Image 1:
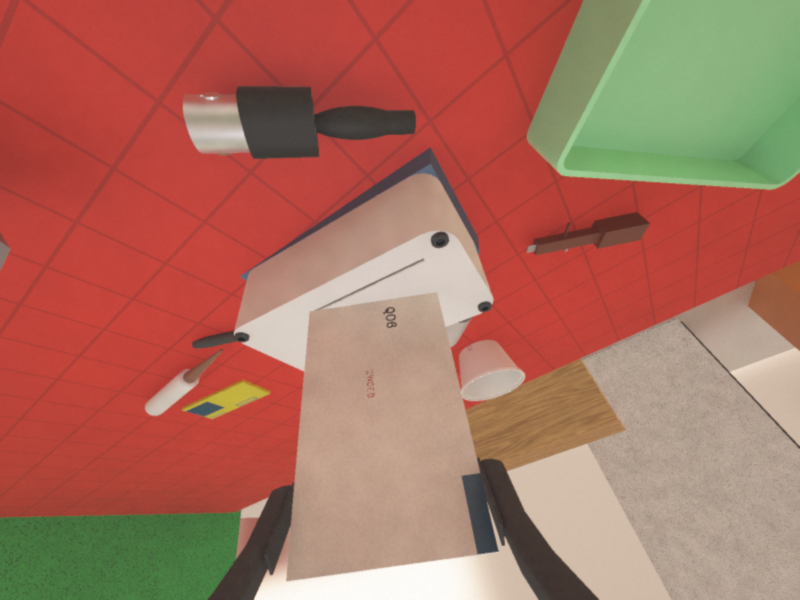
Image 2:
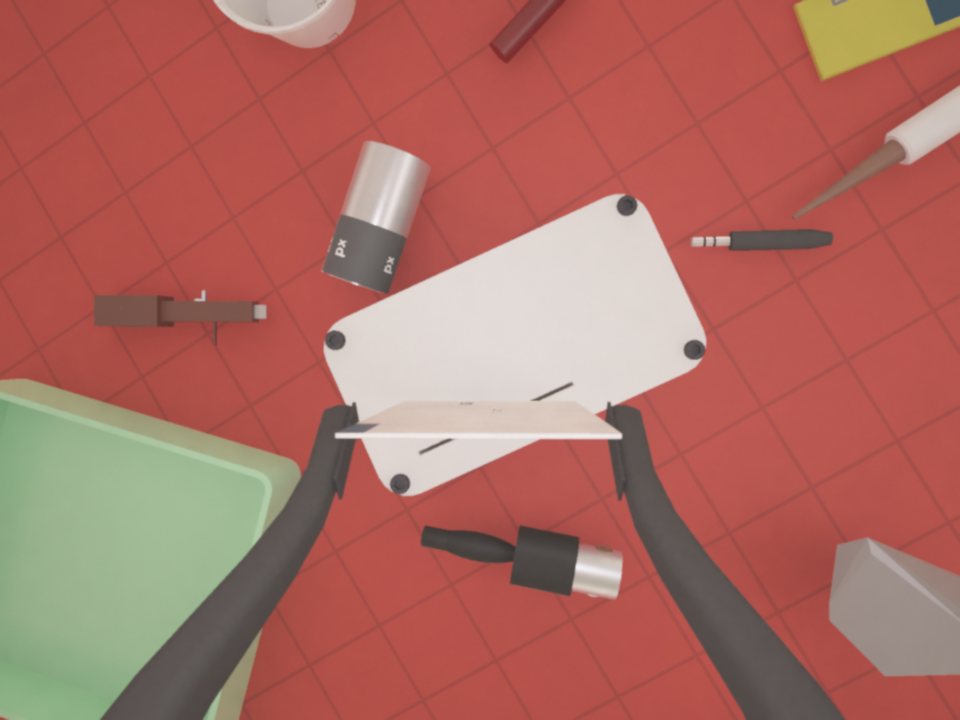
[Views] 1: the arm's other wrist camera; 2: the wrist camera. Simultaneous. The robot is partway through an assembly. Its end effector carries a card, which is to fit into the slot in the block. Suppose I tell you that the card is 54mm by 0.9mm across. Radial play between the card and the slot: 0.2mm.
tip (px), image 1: (373, 302)
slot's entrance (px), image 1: (365, 287)
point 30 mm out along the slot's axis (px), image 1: (368, 351)
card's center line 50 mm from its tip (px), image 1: (381, 422)
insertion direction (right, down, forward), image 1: [-0.10, -0.79, 0.61]
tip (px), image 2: (489, 402)
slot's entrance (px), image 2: (495, 418)
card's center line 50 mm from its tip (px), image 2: (483, 417)
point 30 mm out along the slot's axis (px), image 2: (495, 426)
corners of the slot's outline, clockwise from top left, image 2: (421, 450), (569, 382), (571, 386), (422, 454)
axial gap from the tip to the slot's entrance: 4 mm
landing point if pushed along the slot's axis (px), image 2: (489, 401)
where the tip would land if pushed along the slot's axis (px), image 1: (372, 294)
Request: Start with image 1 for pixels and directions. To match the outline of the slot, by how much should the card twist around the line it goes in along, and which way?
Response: Anticlockwise, 24°.
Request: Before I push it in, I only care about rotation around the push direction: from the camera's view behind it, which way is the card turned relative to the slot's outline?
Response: Clockwise
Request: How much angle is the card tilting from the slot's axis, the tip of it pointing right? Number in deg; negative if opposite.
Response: 0
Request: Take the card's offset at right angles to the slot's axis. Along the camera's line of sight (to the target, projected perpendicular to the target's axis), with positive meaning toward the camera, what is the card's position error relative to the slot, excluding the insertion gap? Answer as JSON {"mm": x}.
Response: {"mm": -5}
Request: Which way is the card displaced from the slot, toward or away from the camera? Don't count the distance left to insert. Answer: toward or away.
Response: away
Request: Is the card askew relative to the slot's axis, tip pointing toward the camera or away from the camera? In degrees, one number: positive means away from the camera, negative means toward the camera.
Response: 2
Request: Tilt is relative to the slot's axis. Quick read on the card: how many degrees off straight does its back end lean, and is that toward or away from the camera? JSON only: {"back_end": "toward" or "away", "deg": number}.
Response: {"back_end": "toward", "deg": 2}
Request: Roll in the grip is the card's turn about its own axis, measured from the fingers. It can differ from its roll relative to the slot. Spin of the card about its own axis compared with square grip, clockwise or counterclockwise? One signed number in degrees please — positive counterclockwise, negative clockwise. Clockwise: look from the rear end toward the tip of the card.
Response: 0
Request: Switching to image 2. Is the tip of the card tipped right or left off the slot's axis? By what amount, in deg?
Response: right, 1°
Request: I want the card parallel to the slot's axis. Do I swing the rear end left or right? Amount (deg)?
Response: right, 1°
